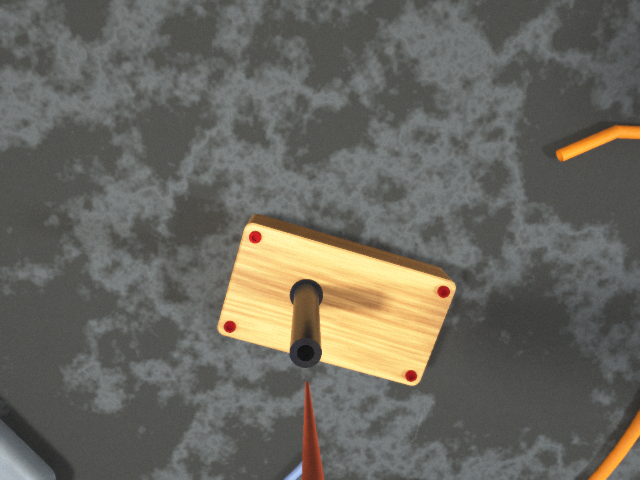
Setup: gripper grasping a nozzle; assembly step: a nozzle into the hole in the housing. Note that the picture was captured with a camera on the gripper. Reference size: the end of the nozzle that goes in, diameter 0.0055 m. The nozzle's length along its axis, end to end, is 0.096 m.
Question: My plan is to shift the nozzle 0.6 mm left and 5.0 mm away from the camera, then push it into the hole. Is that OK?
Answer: No. That move goes the wrong way. Tilt the nozzle's back end 5° away from the camera, pivoting on its tip. Move the nozzle 0.6 mm left and 5.0 mm toward the camera. Then push it straight in.
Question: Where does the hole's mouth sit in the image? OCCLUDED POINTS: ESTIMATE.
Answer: (305, 353)
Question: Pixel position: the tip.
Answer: (307, 383)
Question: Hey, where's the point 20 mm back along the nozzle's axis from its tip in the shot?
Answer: (309, 415)
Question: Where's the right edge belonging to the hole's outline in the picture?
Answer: (314, 353)
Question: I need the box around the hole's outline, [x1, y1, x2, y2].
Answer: [296, 345, 314, 361]
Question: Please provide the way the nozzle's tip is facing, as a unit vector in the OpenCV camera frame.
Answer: [-0.05, -0.15, 0.99]
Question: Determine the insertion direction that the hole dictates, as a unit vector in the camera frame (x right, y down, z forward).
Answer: [-0.02, -0.24, 0.97]
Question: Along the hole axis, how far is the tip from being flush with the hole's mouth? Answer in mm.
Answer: 10.5 mm
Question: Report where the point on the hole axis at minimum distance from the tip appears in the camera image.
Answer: (305, 368)
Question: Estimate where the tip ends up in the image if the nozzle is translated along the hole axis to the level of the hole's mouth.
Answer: (307, 366)
